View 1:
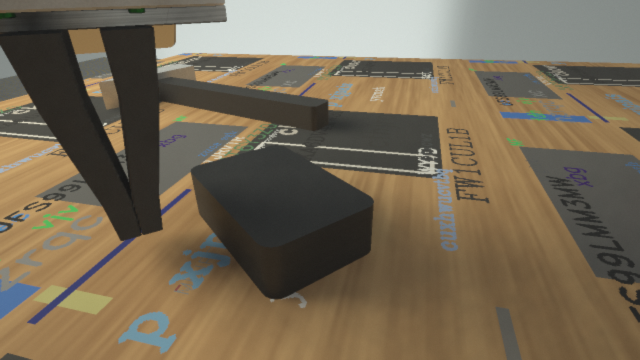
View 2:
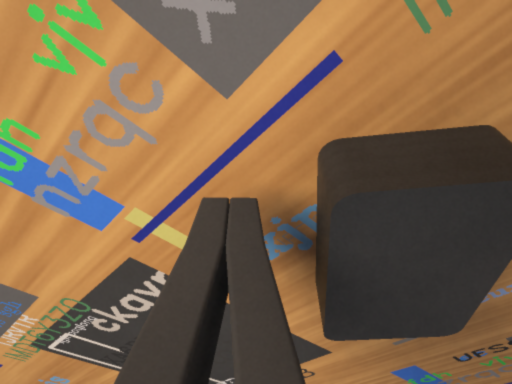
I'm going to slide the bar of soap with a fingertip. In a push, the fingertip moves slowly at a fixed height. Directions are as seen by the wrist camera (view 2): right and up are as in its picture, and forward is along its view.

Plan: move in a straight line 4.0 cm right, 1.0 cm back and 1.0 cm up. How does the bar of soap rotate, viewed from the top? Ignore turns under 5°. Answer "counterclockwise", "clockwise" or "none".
clockwise
